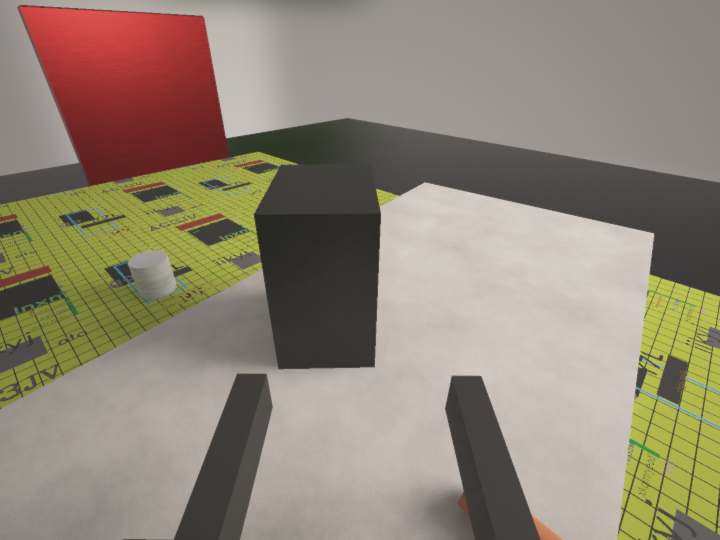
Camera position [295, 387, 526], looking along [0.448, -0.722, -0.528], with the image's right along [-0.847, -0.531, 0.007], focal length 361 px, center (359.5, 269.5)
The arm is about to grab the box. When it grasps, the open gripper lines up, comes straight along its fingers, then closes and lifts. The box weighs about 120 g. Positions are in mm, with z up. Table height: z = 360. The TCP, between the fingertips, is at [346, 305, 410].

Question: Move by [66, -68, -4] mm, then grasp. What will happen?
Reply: It's held firmly, and lifts cleanly.

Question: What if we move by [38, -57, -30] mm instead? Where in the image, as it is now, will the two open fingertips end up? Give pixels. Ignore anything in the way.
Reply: [297, 330] and [414, 331]

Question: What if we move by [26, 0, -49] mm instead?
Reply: [243, 432] and [384, 434]

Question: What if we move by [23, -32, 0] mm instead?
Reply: [282, 324] and [426, 325]
